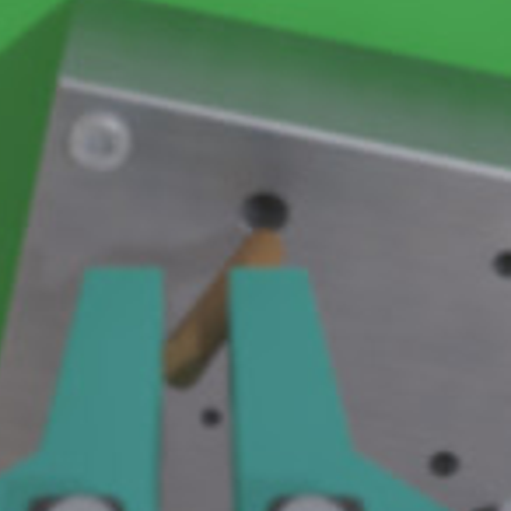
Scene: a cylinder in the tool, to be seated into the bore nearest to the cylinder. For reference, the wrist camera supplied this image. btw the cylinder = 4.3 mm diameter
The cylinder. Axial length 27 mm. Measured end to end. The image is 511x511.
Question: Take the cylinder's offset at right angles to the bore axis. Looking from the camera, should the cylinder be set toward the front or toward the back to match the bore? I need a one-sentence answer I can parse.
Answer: It should be set toward the front.
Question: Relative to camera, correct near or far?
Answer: Near
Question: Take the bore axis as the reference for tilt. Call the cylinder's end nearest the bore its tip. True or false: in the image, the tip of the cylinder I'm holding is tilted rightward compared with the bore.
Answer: True
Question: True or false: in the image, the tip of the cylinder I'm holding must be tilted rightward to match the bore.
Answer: False
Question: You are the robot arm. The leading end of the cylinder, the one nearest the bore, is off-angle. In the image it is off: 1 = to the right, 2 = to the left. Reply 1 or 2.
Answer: 1
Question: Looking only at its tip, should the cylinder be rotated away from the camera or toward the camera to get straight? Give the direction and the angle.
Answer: Toward the camera, 13°
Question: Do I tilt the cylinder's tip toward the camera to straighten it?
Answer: Yes.
